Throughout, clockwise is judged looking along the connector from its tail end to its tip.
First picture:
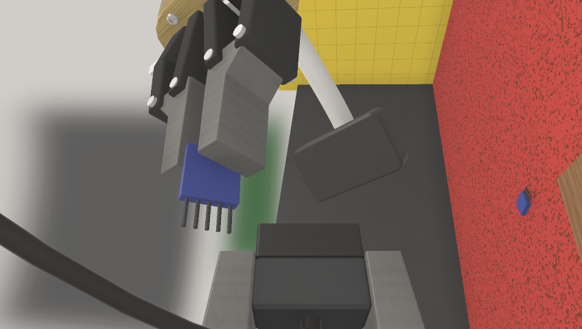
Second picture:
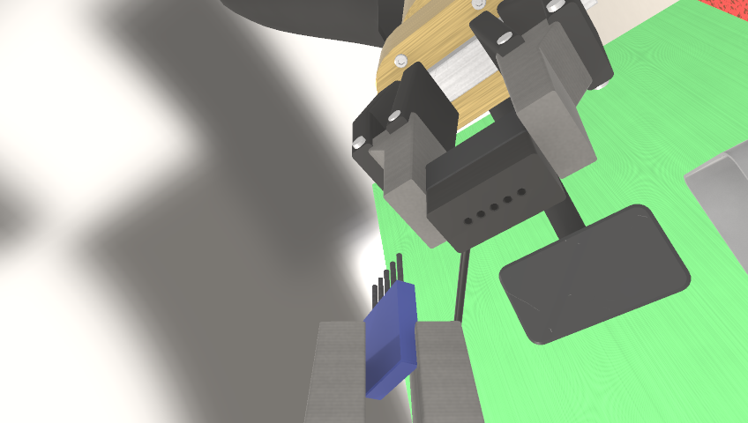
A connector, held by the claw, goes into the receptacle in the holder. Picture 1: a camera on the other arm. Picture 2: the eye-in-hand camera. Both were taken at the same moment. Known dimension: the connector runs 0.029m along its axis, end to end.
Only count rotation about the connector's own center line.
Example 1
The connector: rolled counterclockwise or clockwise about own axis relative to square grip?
clockwise
